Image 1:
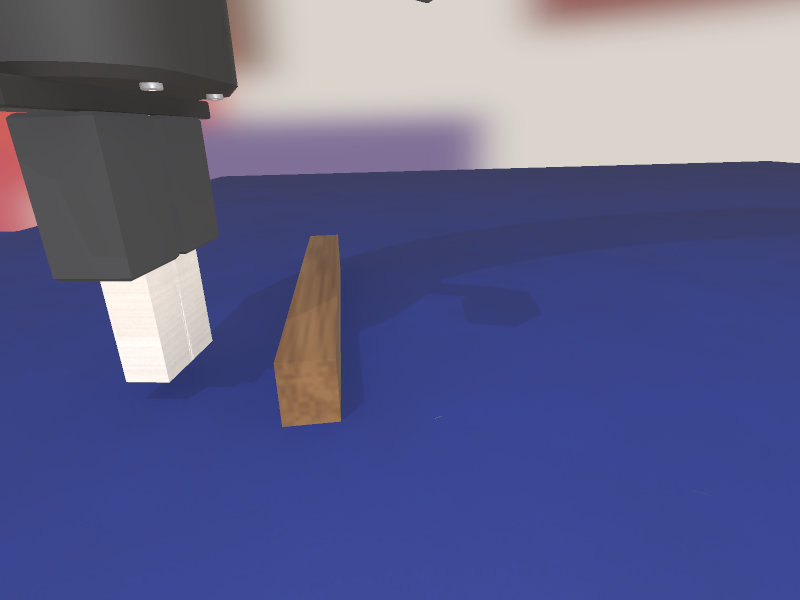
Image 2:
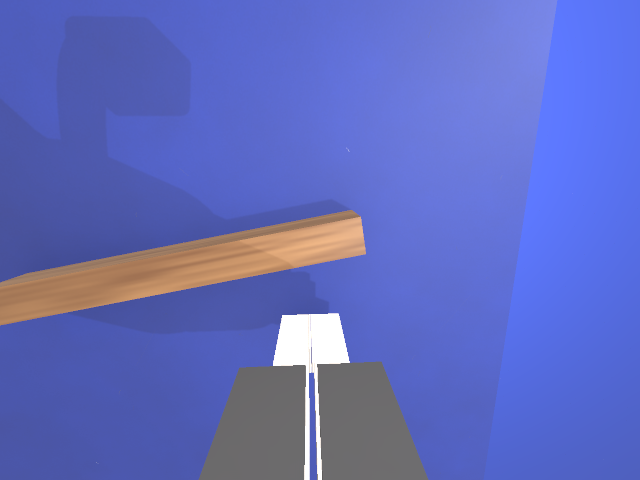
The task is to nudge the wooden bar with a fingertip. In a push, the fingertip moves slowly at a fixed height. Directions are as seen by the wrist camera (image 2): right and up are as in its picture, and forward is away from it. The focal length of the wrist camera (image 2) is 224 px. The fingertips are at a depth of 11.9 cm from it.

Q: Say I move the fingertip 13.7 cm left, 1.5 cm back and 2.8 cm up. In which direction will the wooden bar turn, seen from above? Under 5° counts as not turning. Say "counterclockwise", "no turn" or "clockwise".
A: clockwise

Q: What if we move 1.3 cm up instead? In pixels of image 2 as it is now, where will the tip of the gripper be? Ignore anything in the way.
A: (310, 299)

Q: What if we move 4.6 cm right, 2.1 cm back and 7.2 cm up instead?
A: (414, 179)

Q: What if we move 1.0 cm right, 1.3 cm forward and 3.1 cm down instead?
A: (328, 370)
